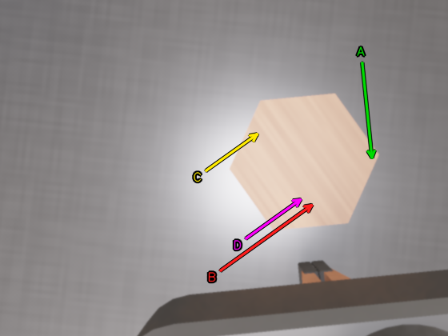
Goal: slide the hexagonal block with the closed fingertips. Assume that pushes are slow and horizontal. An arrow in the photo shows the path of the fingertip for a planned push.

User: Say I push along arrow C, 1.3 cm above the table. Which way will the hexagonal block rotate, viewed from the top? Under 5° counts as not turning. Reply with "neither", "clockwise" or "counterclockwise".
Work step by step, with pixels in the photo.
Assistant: The push goes from (206, 170) to (256, 134).
In the photo, it goes mostly right.
The center of mass is at (302, 162).
The push's line passes above the center of mass.
Pushing right, above the center of mass, turns it clockwise.
Answer: clockwise
